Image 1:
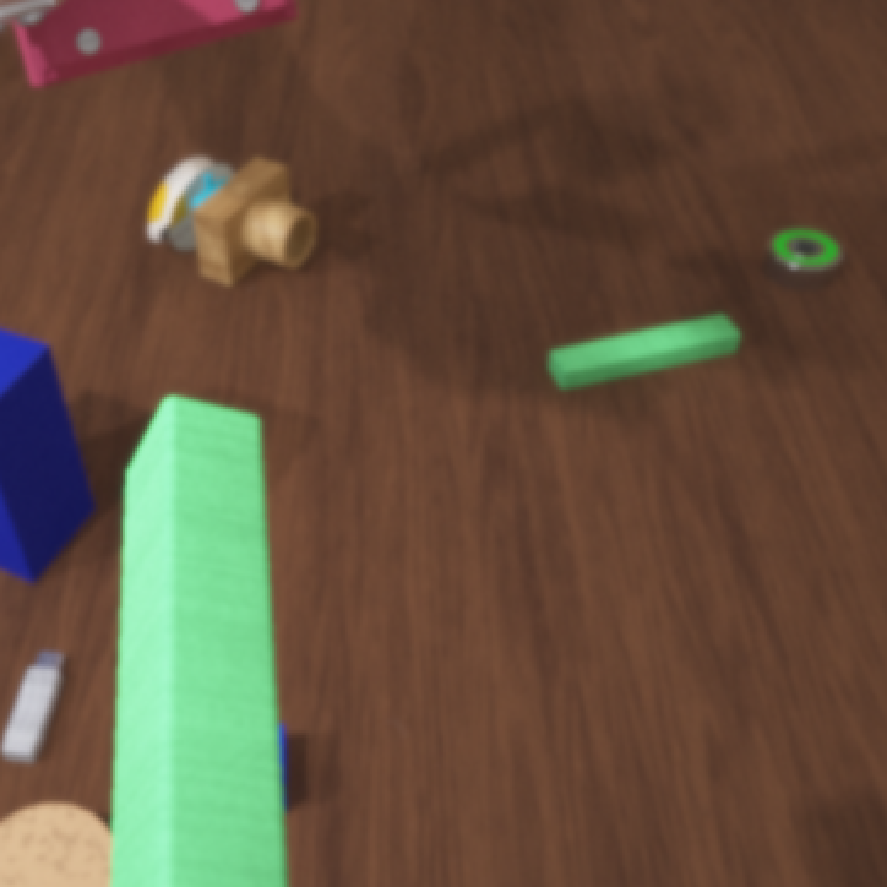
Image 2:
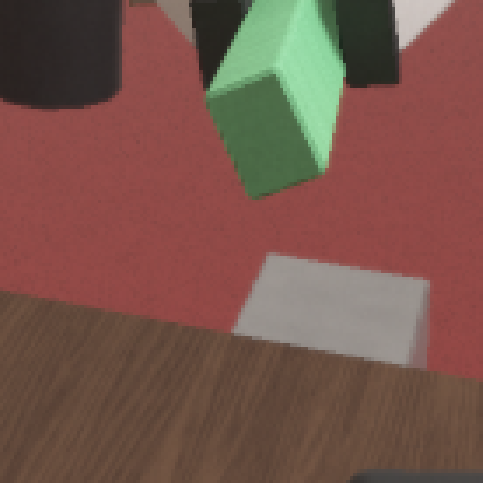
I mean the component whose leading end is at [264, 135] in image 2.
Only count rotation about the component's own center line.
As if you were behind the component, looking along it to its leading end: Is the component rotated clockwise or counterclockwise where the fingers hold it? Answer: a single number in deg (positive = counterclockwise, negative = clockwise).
-18
